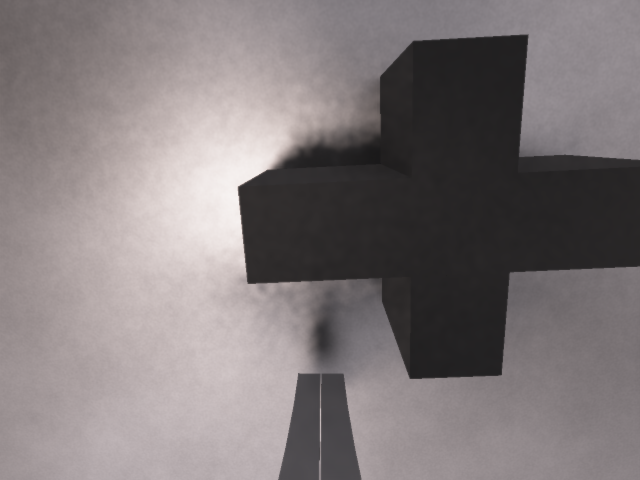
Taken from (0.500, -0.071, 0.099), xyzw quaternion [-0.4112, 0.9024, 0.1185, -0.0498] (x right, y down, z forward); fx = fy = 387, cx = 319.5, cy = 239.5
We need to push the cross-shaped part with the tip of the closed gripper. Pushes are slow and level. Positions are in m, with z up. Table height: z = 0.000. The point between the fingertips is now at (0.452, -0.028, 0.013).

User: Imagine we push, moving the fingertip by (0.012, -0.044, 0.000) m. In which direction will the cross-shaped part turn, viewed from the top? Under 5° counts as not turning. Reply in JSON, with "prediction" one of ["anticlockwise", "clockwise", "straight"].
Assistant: {"prediction": "anticlockwise"}
